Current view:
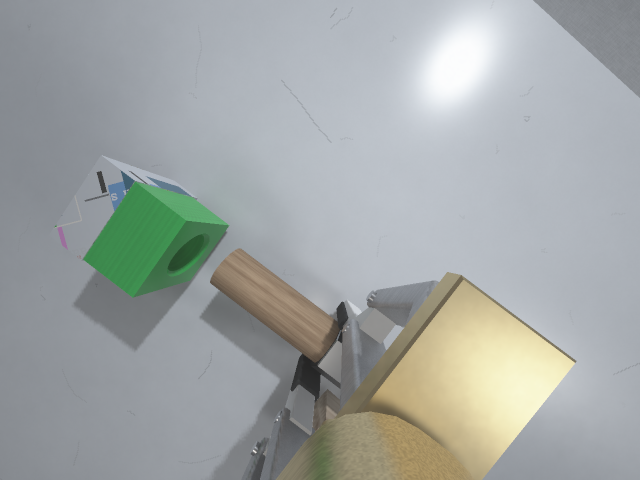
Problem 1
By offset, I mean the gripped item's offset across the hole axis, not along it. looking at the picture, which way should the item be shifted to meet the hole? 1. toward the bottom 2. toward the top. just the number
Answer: 1

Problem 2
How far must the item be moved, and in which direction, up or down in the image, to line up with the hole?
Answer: 6.9 mm down
